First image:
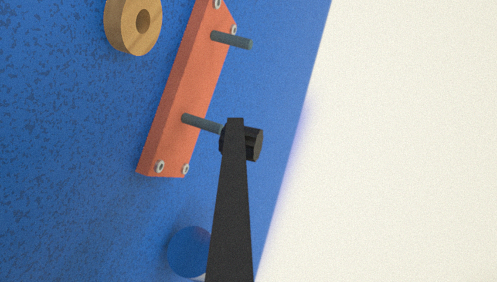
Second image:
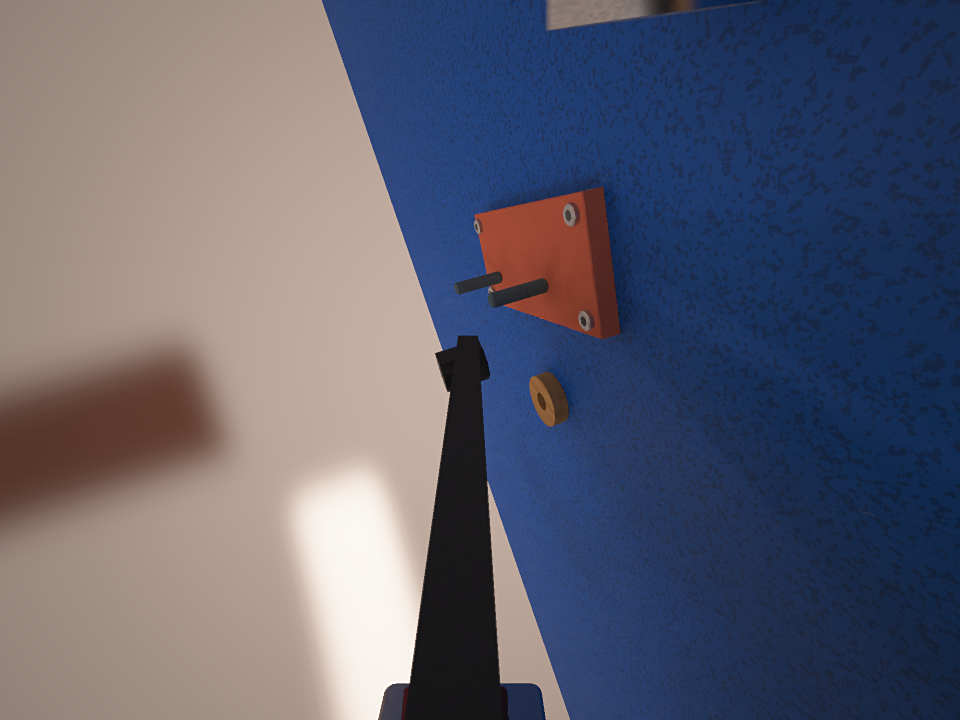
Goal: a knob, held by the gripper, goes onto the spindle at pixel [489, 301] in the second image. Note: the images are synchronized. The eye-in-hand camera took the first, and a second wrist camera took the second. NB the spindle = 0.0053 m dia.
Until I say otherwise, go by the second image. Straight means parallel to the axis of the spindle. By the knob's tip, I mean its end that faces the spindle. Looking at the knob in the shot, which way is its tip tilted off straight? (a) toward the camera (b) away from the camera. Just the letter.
a
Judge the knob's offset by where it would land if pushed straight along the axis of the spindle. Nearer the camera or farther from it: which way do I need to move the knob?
Nearer the camera.
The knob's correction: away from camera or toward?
Toward the camera.
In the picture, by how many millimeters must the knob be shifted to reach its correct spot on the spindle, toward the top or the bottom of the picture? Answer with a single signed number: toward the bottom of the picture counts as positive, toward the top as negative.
-18 mm
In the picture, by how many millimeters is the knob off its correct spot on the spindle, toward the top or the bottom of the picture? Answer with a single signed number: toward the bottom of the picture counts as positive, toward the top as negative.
+18 mm
